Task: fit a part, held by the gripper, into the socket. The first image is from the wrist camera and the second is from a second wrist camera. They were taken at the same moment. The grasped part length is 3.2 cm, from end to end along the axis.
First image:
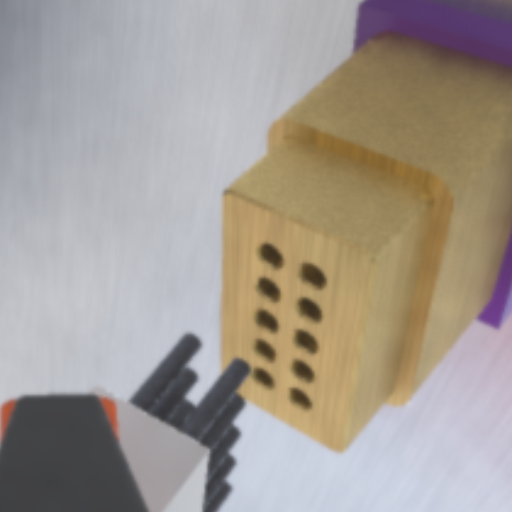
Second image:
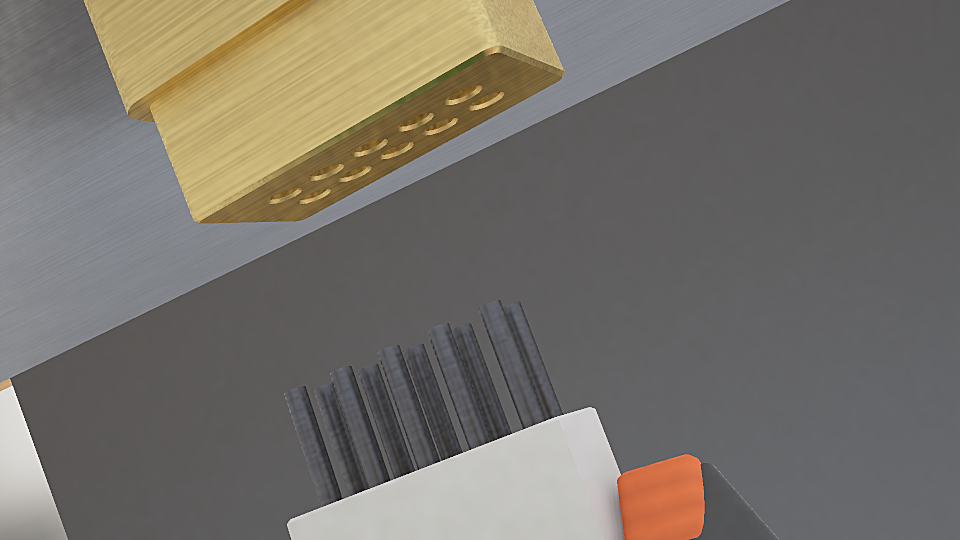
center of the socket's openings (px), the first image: (285, 331)
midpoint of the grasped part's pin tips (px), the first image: (209, 417)
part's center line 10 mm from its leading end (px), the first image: (153, 490)
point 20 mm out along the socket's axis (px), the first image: (174, 447)
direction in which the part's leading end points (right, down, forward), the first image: [0.61, -0.60, 0.52]
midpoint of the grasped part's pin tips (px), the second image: (401, 348)
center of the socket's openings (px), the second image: (383, 149)
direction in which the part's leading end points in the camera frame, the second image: [-0.35, -0.92, 0.19]
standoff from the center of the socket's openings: 18 mm
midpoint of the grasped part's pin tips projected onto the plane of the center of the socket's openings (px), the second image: (328, 170)
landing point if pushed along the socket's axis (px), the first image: (308, 313)
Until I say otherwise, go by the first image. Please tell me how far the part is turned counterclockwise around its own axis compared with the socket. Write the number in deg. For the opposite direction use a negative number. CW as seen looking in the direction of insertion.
-4
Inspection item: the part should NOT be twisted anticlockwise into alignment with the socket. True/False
False
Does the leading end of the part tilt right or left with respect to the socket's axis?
left
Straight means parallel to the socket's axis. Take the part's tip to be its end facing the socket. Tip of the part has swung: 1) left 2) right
1
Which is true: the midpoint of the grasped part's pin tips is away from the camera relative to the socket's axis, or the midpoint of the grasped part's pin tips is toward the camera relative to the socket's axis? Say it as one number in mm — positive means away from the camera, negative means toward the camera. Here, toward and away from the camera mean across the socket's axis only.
-5
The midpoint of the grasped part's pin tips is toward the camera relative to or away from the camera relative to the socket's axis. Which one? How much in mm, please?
5 mm toward
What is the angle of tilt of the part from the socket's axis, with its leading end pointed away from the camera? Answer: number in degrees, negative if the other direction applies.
2
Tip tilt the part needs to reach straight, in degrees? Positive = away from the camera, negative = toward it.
-2°
